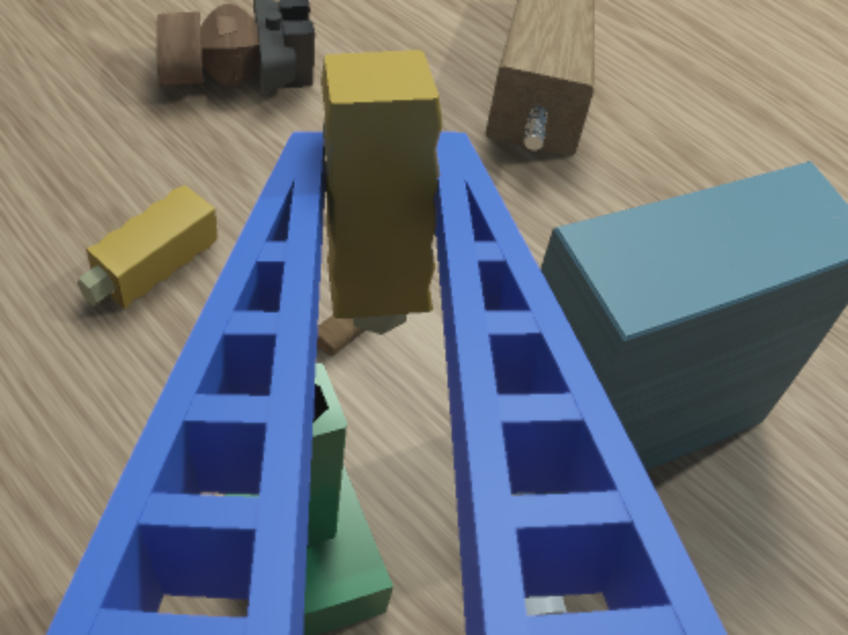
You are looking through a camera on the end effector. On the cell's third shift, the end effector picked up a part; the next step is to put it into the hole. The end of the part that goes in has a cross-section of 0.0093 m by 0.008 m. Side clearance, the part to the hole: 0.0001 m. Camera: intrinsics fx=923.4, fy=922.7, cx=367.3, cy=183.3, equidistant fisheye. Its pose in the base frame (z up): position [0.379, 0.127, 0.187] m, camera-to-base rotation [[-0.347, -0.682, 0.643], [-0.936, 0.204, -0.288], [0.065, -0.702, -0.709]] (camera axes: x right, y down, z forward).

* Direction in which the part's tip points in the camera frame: [0.00, 0.82, 0.57]
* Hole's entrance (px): [301, 402]
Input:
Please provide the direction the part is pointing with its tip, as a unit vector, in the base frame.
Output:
[-0.19, 0.00, -0.98]
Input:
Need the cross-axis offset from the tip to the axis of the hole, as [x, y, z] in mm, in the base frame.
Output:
[0.2, 12.1, 0.0]
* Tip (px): [378, 314]
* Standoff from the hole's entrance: 20.2 mm
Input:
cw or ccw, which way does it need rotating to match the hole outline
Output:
ccw
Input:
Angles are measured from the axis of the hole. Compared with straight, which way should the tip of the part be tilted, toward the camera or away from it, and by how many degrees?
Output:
Away from the camera, 10°
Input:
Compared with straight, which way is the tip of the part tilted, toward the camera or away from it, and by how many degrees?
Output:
Toward the camera, 10°
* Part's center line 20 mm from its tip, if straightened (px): [389, 227]
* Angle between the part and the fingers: 91 degrees
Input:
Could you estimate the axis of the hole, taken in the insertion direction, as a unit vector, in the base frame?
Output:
[0.00, 0.00, -1.00]
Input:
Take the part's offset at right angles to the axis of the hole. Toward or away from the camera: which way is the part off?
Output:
Away from the camera
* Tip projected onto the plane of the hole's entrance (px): [369, 385]
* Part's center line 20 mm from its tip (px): [378, 209]
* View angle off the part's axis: 47 degrees
